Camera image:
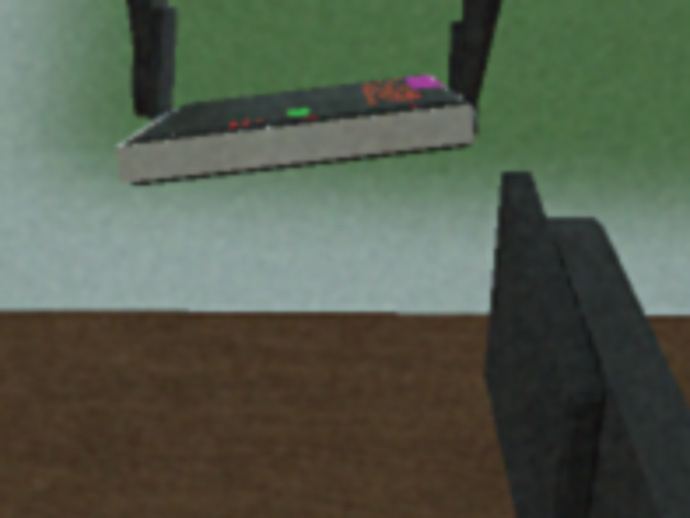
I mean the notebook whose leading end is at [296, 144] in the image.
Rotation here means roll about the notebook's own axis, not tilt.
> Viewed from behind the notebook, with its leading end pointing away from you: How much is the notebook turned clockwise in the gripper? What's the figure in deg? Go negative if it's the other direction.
10

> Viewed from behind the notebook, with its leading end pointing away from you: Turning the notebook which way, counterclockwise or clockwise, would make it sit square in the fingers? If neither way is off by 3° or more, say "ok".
Counterclockwise
